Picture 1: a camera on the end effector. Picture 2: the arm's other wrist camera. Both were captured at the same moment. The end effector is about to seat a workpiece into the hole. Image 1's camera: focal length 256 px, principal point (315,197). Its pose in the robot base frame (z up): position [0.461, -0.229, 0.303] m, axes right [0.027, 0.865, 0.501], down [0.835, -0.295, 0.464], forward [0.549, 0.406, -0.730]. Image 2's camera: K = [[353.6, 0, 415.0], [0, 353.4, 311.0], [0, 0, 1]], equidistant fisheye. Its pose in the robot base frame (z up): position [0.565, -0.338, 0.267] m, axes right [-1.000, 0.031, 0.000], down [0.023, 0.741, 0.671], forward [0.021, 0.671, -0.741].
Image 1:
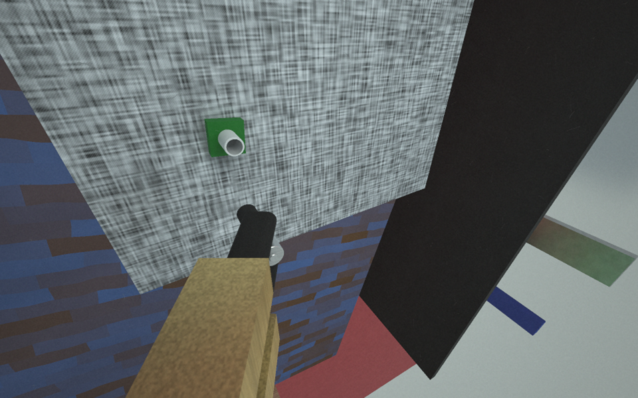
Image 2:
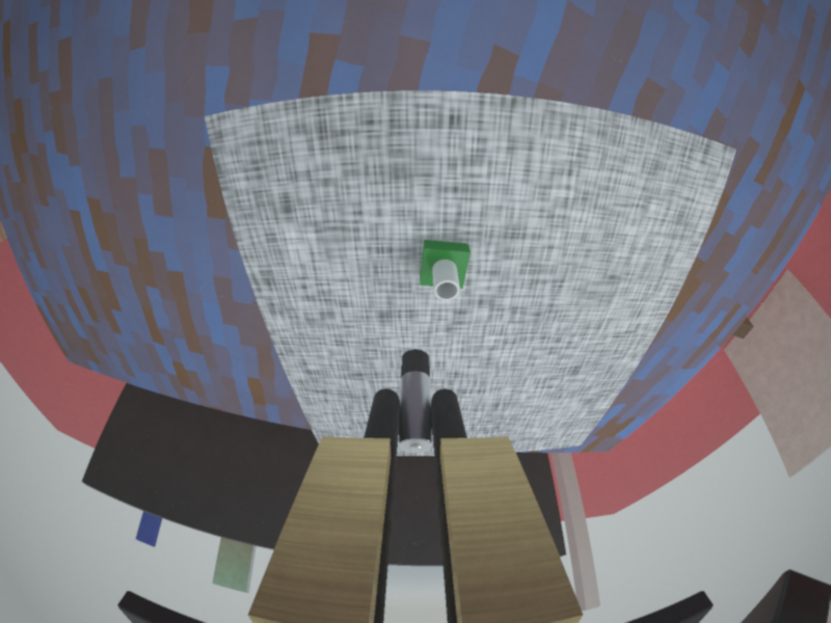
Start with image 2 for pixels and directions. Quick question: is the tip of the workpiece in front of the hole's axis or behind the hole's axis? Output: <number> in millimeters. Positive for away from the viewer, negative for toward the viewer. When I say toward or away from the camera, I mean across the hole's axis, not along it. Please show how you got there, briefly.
Image 2: tip at (415,357), hole at (446,290)
Image 1: tip at (246,212), hole at (234,147)
Let g be the gap along the axis, d the offset away from image 2's camera, and s the offset to the right in image 2
s ≈ -20.6 mm
In image 2 it looks 32.2 mm out along the axis: 0.63 g + 0.77 d + 0.05 s = 32.2
In image 1 it looks -23.8 mm across the axis (right is positive): 0.91 d + 0.42 s = -23.8
Solving: g = 73.1 mm, d = -16.6 mm
So: -16.6
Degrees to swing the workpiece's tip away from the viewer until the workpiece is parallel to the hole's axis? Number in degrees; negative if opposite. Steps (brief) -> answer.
If it were straight, the workpiece would be seen about 50° from end-on
It's seen about 49° from end-on
Its back end leans 50 - 49 = 1° toward the viewer, so its tip points away from the viewer
So: -1
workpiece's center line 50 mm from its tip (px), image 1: (272,256)
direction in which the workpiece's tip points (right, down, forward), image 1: [-0.50, -0.46, 0.73]
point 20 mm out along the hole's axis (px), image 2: (449,310)
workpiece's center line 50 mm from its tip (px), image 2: (415,446)
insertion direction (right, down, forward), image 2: [0.00, -0.67, 0.74]
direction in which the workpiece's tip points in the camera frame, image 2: [0.00, -0.67, 0.74]
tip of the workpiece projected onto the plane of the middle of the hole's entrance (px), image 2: (415,273)
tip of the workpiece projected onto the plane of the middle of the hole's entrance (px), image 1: (222,172)
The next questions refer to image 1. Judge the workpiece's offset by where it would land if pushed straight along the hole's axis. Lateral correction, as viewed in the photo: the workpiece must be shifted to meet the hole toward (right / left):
Right
